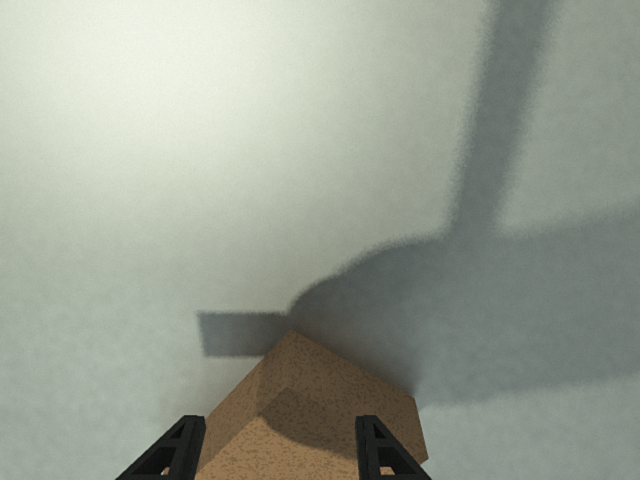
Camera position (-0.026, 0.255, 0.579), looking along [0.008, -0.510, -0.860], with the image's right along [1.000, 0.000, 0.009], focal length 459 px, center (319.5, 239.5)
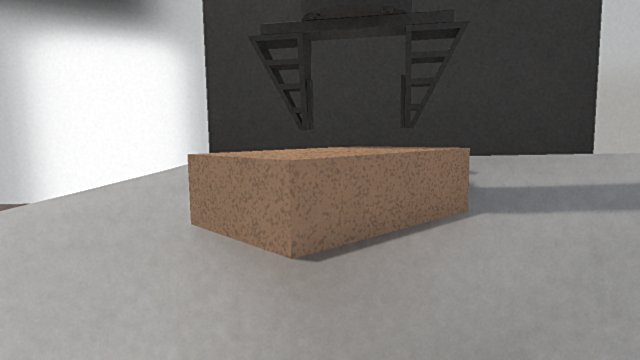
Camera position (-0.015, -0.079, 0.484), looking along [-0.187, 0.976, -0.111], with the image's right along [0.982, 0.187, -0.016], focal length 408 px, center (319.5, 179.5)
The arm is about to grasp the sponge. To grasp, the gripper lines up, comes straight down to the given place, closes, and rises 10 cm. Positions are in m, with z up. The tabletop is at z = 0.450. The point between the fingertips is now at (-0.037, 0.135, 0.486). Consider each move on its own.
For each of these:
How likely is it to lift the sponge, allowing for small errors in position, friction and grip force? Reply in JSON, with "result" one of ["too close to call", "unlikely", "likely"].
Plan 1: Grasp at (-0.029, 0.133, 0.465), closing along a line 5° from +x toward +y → {"result": "unlikely"}
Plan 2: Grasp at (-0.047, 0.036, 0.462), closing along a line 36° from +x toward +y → {"result": "unlikely"}
